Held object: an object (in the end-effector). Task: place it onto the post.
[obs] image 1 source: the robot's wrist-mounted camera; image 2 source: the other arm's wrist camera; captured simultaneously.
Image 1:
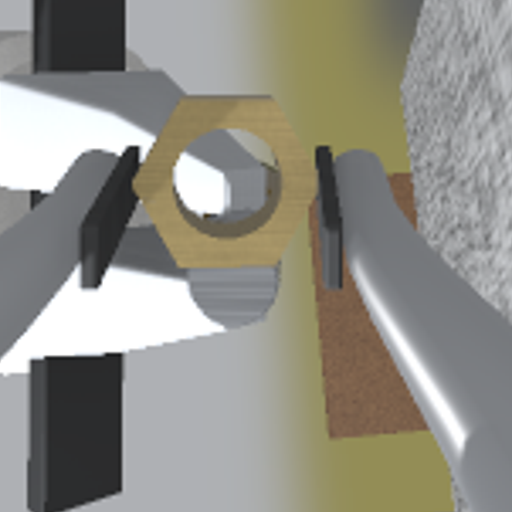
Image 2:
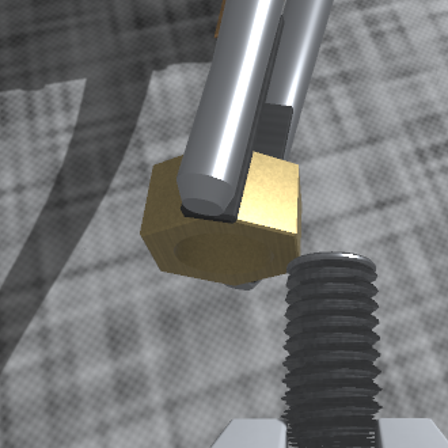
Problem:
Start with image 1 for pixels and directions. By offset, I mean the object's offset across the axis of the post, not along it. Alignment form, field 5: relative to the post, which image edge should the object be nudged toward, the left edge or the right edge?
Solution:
Right edge
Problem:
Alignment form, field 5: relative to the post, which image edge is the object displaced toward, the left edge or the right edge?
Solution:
Left edge
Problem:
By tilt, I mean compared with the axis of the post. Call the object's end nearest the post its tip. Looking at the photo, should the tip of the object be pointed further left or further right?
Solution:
It should be pointed further right.
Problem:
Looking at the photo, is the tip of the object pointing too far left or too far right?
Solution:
It's pointing too far left.
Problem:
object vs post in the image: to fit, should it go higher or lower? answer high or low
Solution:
low
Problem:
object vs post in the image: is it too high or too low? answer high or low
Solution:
high
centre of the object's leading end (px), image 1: [225, 171]
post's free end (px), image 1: [232, 281]
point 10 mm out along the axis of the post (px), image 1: [228, 302]
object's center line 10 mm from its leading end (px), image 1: [227, 183]
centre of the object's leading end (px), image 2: [224, 254]
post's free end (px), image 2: [331, 265]
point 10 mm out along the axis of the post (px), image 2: [331, 194]
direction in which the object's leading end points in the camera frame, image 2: [0.00, 0.80, -0.60]
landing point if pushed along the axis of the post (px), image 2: [223, 263]
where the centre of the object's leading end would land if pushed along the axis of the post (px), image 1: [225, 170]
